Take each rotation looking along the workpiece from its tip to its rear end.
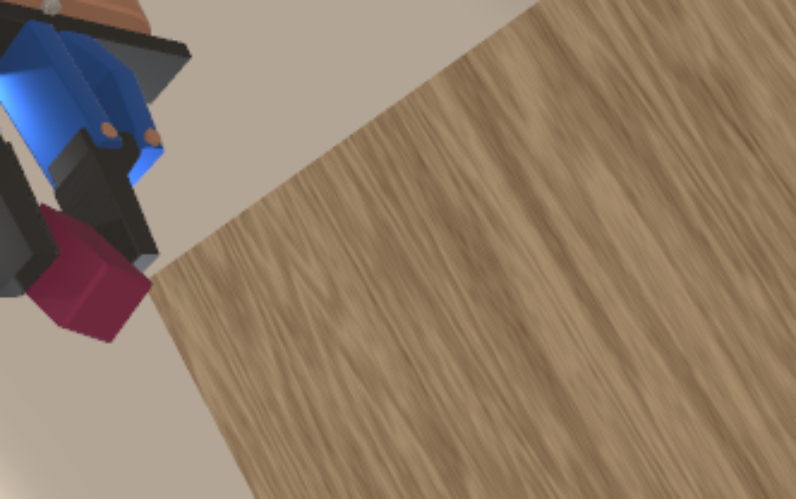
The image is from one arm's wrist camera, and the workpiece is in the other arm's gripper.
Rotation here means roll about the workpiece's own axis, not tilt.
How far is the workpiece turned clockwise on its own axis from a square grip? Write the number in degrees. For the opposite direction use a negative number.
+20
